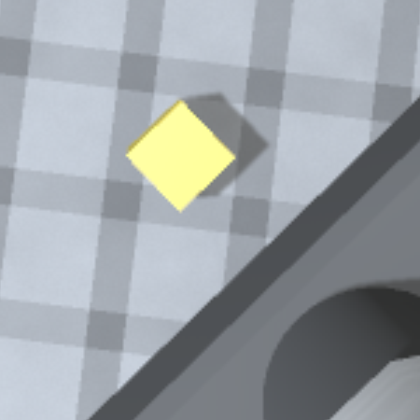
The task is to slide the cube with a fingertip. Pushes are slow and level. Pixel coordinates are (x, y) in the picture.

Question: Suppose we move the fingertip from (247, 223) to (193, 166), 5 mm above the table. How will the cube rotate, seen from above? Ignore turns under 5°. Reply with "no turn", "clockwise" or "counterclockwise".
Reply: no turn
